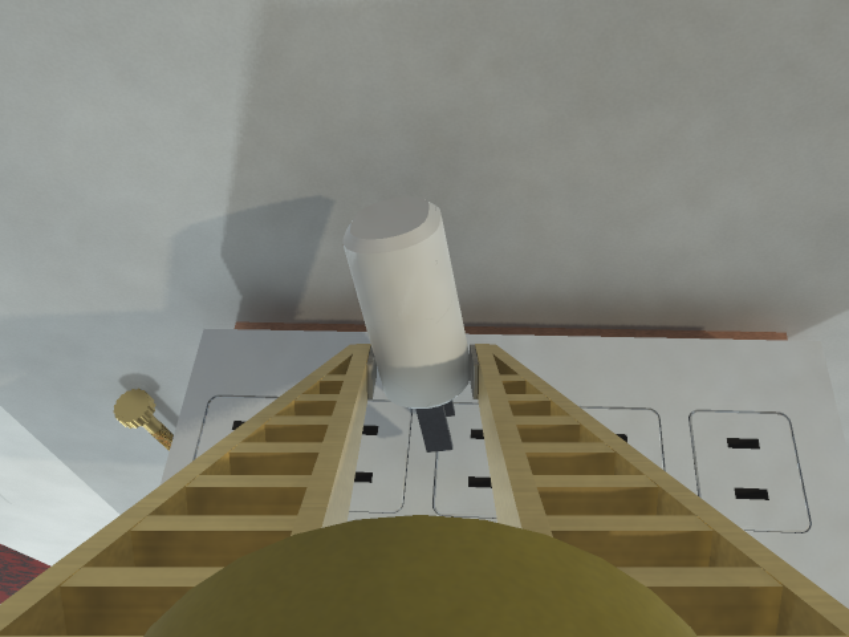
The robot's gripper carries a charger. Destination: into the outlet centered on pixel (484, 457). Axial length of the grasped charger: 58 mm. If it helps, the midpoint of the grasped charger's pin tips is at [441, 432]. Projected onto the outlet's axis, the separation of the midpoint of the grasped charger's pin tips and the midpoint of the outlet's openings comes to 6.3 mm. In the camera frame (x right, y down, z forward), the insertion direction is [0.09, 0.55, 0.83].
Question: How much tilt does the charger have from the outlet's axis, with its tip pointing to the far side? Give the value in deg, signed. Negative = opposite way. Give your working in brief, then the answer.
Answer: Tip at [441, 432]
50 mm back along its center line: [398, 253]
If it were straight, that would be at [423, 322]
The difference has a component of 86.9 px to the far side
At about 4.02 px/mm, that's 86.9 / 4.02 = 21.6 mm
Its back end leans asin(21.6 / 50) = 26° that way, so its tip points to the near side
=> -26
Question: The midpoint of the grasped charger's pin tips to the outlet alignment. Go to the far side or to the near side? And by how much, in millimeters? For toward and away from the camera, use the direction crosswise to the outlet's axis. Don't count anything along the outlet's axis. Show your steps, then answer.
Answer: Tip at [441, 432], outlet at [484, 457]
Gap along the axis ≈ 6.3 mm
Pushed straight in, it lands at [443, 443]
Its miss has a component of 18.9 px to the far side
Scale that way ≈ 3.73 px/mm
Offset = 18.9 / 3.73 = 5.1 mm
=> 5.1 mm to the near side
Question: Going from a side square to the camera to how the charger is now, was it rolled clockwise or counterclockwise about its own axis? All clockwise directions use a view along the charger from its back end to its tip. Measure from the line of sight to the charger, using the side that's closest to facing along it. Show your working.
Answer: Across its tip, its midline runs from [429, 434] to [454, 431]
Square to the camera, that would run from [429, 435] to [454, 429]
So it's rolled about 12° clockwise
=> clockwise
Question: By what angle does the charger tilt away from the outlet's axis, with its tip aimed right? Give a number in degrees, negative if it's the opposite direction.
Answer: 5
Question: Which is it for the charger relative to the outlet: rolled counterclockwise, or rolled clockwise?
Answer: counterclockwise
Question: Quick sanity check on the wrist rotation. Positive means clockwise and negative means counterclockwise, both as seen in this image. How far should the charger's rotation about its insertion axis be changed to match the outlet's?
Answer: 4°
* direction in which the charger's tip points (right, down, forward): [0.19, 0.84, 0.50]
